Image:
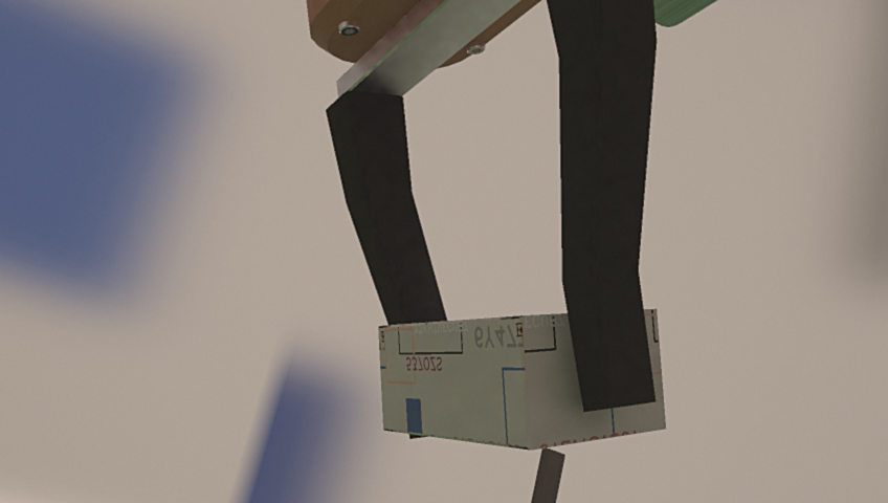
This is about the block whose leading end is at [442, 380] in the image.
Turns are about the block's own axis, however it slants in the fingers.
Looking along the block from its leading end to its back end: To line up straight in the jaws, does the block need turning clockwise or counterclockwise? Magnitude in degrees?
counterclockwise, 8°

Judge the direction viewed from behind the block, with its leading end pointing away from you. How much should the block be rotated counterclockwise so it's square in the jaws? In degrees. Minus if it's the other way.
-8

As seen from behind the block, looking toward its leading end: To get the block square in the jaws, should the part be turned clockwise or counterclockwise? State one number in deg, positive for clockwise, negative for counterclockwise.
8

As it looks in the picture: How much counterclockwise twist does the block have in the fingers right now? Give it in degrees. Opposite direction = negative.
-8
